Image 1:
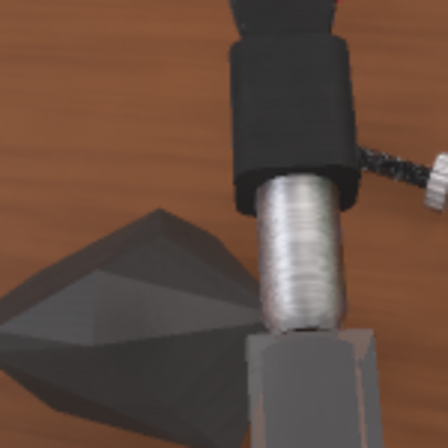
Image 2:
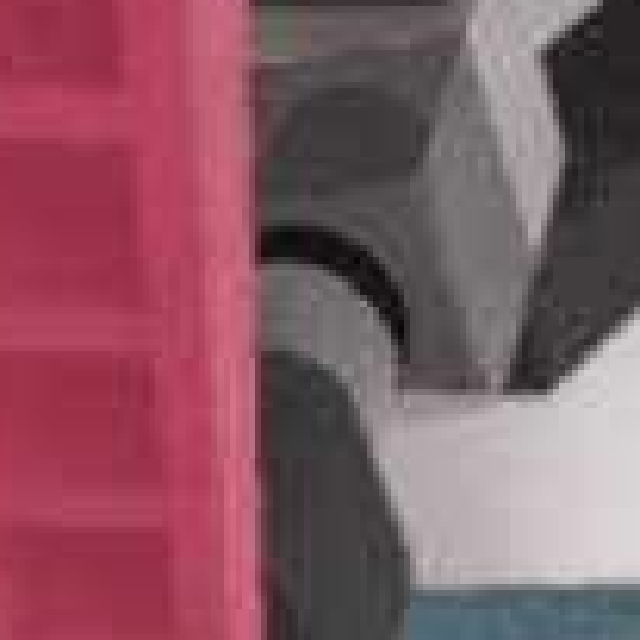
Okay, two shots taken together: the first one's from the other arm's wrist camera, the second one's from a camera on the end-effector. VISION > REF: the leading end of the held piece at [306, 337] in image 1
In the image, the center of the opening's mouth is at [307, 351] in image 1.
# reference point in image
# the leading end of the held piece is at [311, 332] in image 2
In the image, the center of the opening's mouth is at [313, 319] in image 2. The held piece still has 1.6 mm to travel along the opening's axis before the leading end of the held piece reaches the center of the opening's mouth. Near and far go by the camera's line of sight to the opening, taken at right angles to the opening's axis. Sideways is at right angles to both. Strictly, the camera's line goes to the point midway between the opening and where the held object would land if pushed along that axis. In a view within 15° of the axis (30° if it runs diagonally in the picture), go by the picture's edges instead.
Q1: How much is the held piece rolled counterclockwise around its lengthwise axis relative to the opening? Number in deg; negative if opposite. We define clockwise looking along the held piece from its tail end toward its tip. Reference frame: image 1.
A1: 0
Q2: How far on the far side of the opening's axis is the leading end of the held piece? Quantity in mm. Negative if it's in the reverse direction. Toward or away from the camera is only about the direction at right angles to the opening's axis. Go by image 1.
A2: -0.2
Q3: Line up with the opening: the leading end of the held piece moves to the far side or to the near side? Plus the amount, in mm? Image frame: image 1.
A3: Far side, 0.2 mm
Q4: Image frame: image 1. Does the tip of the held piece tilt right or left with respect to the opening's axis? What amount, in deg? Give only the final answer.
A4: 0°
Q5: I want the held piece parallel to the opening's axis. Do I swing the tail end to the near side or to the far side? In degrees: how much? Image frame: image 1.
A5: 0°
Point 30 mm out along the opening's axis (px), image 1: [292, 123]
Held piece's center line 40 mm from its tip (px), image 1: [287, 46]
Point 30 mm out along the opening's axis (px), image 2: [211, 603]
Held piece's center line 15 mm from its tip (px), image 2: [262, 467]
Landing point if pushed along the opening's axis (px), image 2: [316, 318]
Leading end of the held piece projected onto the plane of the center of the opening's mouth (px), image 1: [307, 350]
